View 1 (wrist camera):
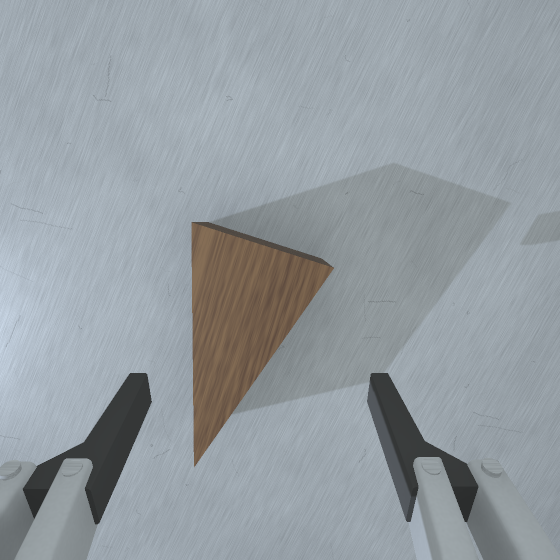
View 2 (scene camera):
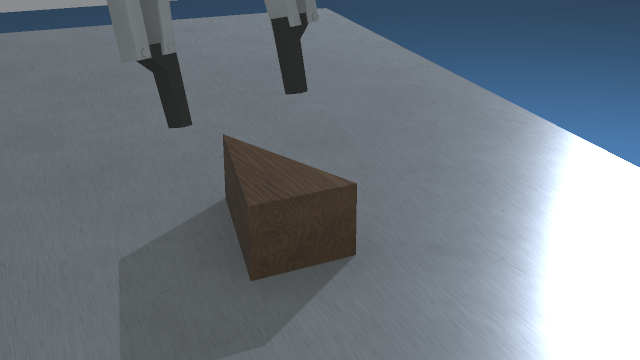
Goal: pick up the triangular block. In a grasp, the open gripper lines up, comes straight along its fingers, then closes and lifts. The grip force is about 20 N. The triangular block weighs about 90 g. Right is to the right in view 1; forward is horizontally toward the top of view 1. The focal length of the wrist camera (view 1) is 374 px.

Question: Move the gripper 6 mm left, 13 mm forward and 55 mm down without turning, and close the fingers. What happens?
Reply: It's held firmly, and lifts cleanly.

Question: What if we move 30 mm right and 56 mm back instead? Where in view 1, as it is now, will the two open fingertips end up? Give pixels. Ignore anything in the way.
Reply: [238, 528] and [442, 527]

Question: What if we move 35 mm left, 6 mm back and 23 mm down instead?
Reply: [82, 377] and [269, 377]

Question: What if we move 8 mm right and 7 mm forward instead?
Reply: [172, 367] and [393, 367]

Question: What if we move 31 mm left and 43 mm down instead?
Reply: [112, 347] and [279, 348]

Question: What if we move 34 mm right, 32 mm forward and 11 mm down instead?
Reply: [247, 293] and [455, 294]

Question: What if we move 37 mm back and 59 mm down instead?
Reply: [190, 406] and [338, 405]

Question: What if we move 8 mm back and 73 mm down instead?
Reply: [194, 343] and [334, 343]
